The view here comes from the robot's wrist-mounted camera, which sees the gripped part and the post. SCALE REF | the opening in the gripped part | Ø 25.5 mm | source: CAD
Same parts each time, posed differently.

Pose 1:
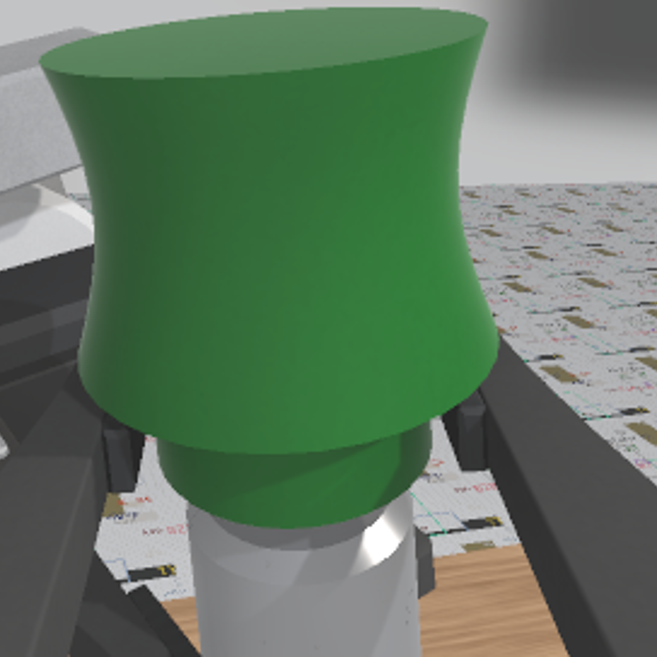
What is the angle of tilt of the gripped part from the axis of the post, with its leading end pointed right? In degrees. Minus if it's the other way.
0

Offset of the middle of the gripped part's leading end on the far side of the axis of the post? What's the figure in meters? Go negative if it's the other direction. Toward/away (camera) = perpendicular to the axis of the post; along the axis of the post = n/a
0.0000

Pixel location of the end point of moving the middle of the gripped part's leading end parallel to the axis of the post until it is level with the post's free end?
(296, 483)

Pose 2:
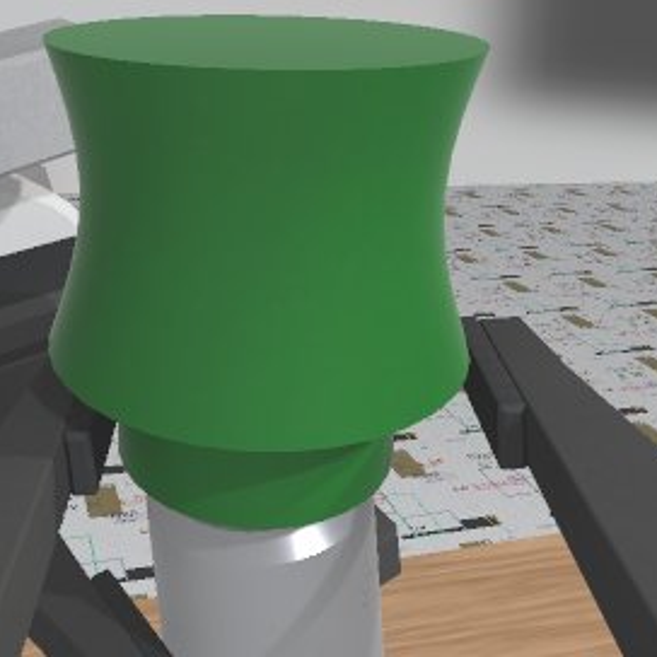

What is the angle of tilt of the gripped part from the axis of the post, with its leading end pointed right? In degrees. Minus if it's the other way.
-6

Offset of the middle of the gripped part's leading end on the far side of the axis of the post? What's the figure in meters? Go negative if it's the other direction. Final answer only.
0.0000

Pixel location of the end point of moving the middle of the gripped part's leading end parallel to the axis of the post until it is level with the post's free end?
(257, 466)

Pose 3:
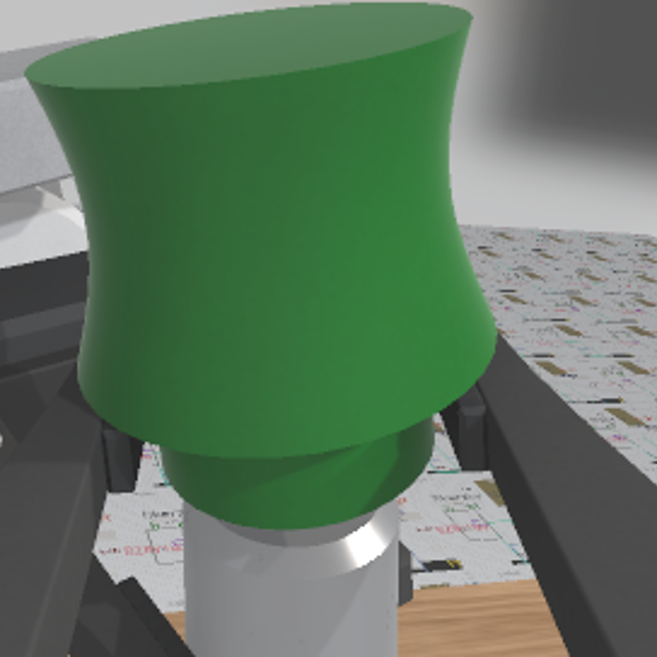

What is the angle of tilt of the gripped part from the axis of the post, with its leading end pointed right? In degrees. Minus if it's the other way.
+6

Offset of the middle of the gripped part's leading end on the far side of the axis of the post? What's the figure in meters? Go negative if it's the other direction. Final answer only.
-0.0039

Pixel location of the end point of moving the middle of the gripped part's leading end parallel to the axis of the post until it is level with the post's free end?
(296, 508)
